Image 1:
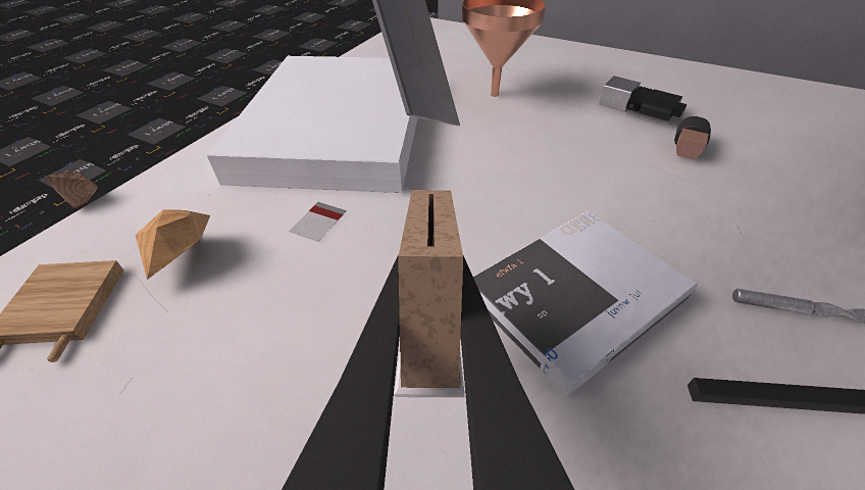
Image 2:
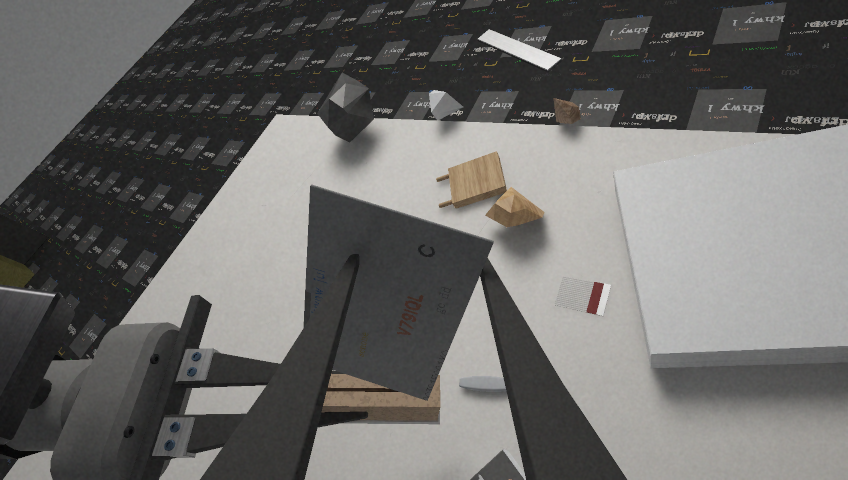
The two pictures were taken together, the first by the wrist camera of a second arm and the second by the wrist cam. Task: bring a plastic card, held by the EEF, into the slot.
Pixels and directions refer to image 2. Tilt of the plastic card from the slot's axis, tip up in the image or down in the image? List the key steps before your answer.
Tip at [364, 379]
50 mm back along its center line: [382, 298]
If it were straight, that would be at [348, 337]
The difference has a component of 43.4 px up in the image
At about 2.94 px/mm, that's 43.4 / 2.94 = 14.8 mm
Its rear end leans asin(14.8 / 50) = 17° that way, so its tip points down in the image
Answer: down
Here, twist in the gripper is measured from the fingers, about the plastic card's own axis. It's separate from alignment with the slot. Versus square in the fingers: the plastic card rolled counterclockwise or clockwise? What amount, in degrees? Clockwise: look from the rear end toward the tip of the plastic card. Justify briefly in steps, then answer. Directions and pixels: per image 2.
Across its tip, its midline runs from [305, 360] to [424, 399]
Square in the fingers, that would run from [300, 372] to [425, 386]
So it's rolled about 13° clockwise
Answer: 13° clockwise
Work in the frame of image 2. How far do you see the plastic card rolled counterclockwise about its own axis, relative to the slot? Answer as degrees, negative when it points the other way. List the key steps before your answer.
Across its tip, its midline runs from [305, 360] to [424, 399]
Matched to the slot, that would run from [300, 373] to [425, 385]
So it's rolled about 14° clockwise
Answer: -14
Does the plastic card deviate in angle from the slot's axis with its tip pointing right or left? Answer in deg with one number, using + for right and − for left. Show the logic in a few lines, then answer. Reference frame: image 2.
Tip at [364, 379]
50 mm back along its center line: [382, 298]
If it were straight, that would be at [348, 337]
The difference has a component of 30.1 px right
At about 3.12 px/mm, that's 30.1 / 3.12 = 9.6 mm
Its rear end leans asin(9.6 / 50) = 11° that way, so its tip points left
Answer: -11
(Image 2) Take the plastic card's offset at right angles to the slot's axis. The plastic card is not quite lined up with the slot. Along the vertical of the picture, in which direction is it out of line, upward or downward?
Downward
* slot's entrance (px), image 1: [431, 215]
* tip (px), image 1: [439, 121]
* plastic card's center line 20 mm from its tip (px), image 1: [418, 49]
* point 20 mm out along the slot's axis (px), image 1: [431, 146]
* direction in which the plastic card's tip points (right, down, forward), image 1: [0.29, 0.95, 0.14]
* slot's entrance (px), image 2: [367, 389]
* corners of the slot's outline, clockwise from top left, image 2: [310, 387], [424, 388], [424, 392], [309, 391]
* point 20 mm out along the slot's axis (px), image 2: [363, 378]
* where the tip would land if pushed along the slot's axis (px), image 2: [370, 394]
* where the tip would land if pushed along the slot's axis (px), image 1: [438, 213]
